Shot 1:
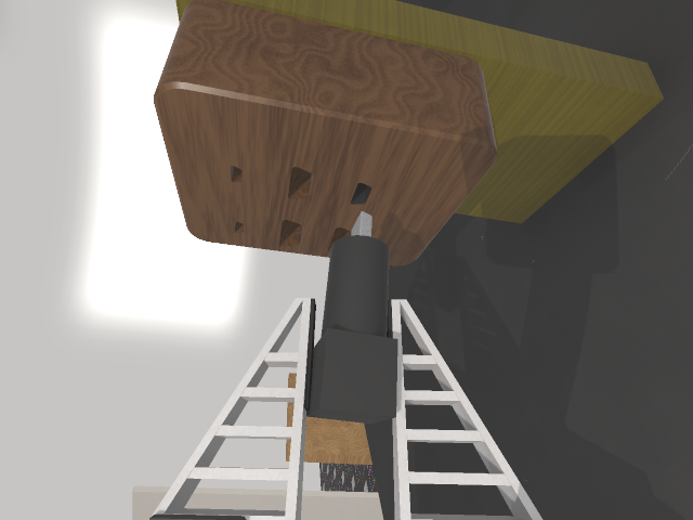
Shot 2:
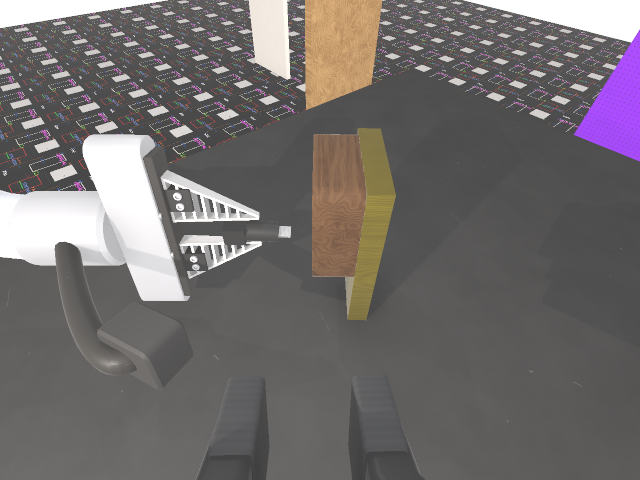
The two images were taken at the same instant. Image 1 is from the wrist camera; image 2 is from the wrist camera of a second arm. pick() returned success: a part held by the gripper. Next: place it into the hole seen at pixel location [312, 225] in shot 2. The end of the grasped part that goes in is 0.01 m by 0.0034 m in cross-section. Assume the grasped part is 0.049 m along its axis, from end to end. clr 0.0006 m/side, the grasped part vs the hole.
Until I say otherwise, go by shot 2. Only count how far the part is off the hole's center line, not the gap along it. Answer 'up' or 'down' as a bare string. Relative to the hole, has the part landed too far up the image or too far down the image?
down
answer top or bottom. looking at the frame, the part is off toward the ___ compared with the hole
bottom
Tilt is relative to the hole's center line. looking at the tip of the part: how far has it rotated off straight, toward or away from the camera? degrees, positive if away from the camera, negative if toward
+2°
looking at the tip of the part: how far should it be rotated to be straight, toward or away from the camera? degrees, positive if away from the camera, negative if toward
-2°
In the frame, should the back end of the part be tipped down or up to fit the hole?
down
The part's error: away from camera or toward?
Toward the camera.
